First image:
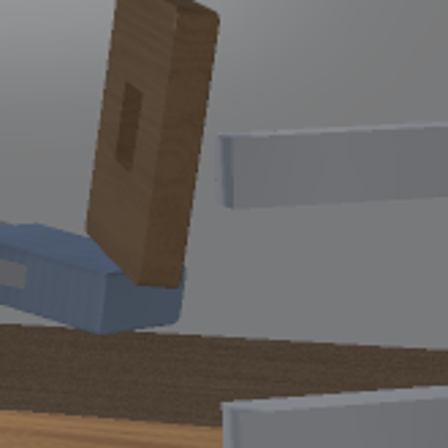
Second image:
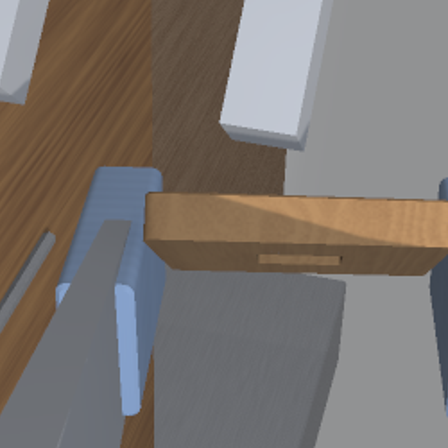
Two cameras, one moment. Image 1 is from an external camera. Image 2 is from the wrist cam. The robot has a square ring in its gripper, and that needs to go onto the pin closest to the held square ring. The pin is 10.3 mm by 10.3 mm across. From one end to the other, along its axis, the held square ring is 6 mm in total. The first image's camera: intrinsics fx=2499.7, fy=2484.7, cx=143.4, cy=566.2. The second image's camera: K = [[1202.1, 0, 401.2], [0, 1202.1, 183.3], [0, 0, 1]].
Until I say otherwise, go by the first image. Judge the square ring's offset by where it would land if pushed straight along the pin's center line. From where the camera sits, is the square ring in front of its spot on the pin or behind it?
in front
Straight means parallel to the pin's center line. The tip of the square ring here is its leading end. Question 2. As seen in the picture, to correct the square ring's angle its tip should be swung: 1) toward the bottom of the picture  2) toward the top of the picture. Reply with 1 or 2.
2
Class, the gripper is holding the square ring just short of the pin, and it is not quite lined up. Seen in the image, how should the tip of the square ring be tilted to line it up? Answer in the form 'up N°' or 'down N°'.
up 9°
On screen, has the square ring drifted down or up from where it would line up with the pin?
Up
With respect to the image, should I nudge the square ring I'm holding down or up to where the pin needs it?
down
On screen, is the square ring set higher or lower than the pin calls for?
higher
